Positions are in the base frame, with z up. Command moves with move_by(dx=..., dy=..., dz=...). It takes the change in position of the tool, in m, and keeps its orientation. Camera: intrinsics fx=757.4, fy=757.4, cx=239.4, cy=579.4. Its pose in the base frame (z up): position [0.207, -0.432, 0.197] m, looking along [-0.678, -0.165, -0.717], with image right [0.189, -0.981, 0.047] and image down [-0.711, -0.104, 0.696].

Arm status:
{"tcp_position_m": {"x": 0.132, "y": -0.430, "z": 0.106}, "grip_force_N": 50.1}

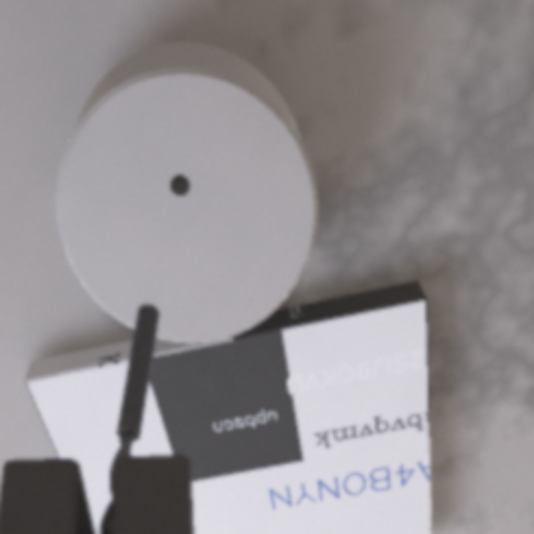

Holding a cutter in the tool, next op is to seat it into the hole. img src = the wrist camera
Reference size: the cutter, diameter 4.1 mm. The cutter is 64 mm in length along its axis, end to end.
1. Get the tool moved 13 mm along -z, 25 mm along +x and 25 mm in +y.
move_by(dx=0.025, dy=0.025, dz=-0.013)
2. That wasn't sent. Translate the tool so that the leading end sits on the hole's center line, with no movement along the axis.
move_by(dx=0.011, dy=-0.004, dz=0.000)
